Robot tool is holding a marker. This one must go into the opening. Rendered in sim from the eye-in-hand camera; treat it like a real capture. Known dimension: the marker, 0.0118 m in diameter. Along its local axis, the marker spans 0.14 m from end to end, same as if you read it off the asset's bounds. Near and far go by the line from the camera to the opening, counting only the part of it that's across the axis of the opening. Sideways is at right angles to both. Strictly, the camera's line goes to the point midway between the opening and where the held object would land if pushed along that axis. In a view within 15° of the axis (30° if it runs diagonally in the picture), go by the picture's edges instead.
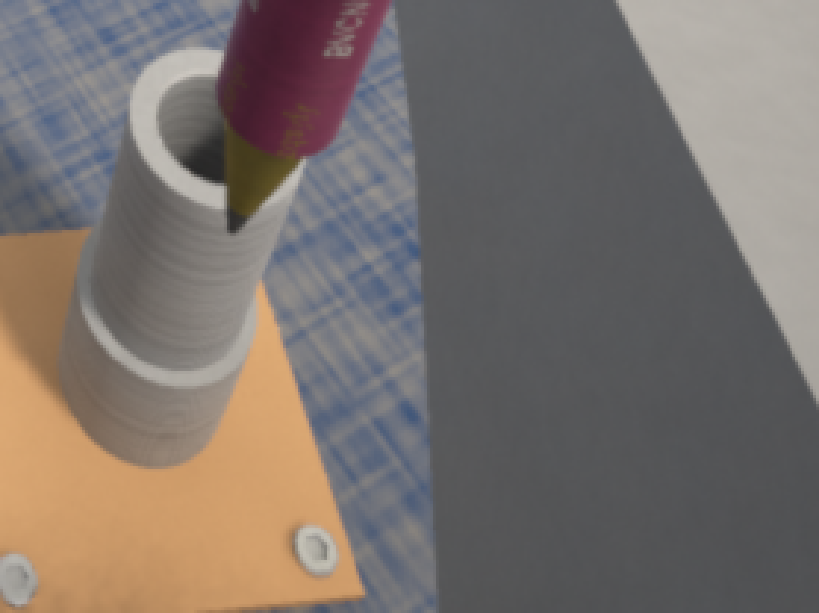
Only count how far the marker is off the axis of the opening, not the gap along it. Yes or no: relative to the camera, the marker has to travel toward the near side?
No
